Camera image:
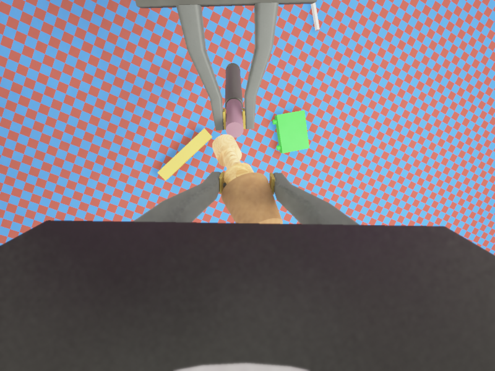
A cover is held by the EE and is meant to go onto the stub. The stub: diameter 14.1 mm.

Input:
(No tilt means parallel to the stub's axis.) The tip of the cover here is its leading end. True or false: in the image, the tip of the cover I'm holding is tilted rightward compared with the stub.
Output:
False
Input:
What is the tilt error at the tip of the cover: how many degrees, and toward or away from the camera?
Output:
5° toward the camera
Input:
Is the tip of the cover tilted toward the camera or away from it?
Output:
toward
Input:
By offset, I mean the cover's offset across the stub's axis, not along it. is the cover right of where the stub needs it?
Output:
no
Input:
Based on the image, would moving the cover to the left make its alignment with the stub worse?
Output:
Yes
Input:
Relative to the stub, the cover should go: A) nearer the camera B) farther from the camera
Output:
A
